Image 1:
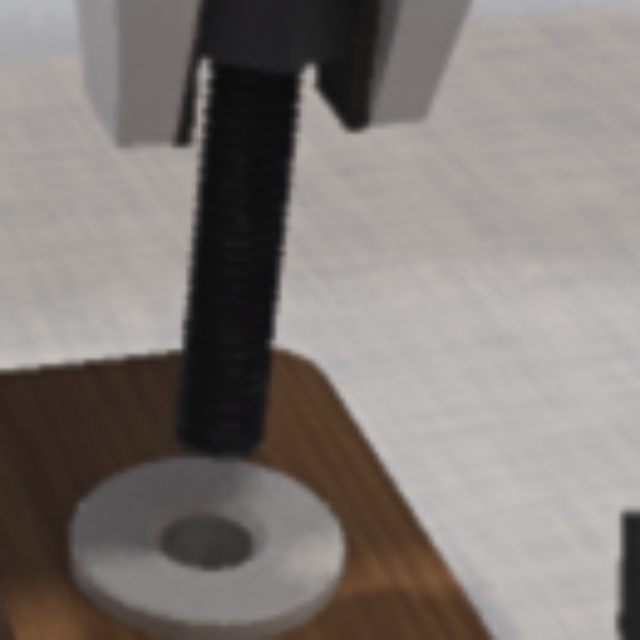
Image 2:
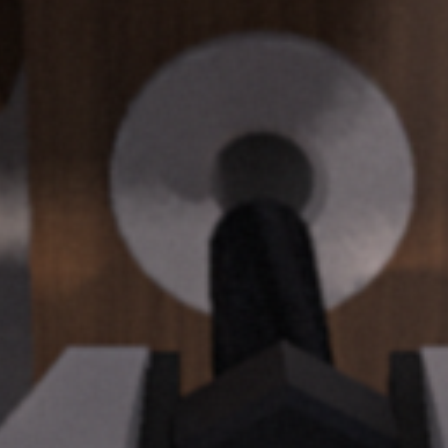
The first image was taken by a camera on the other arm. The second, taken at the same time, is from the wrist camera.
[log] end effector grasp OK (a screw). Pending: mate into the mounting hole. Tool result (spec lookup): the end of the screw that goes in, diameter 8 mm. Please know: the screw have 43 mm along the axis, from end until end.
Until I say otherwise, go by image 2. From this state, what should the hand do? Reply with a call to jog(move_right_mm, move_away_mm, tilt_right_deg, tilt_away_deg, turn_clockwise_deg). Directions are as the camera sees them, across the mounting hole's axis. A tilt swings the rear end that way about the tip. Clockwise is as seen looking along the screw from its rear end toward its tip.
jog(0.0, -0.7, -2, 3, 0)
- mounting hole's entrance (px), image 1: [207, 533]
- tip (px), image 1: [218, 437]
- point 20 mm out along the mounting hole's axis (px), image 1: [222, 337]
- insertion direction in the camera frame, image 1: [-0.08, 0.90, 0.43]
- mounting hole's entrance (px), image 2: [261, 185]
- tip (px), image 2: [260, 246]
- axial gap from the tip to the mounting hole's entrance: 10 mm
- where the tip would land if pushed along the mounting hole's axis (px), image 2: [262, 194]
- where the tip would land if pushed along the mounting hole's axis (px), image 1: [210, 538]
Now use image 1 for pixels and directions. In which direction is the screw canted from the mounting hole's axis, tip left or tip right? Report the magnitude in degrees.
1 deg left
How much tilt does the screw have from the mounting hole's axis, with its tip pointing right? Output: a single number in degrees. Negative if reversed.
-1
